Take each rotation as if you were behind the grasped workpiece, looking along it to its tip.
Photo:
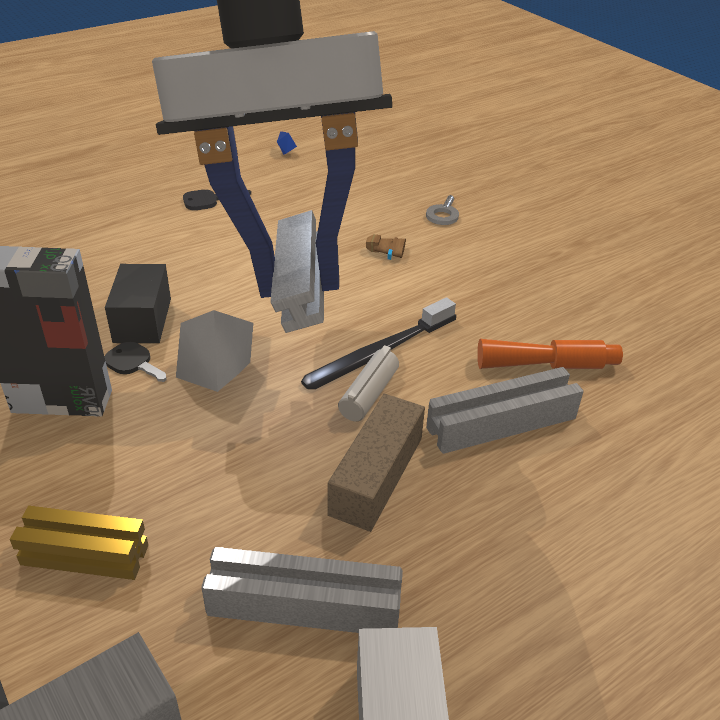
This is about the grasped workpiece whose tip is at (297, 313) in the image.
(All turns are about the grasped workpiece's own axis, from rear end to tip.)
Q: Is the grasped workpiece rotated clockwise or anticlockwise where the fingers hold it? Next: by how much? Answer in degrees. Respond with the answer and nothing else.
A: Clockwise, 12°
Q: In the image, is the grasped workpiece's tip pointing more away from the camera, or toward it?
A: Toward
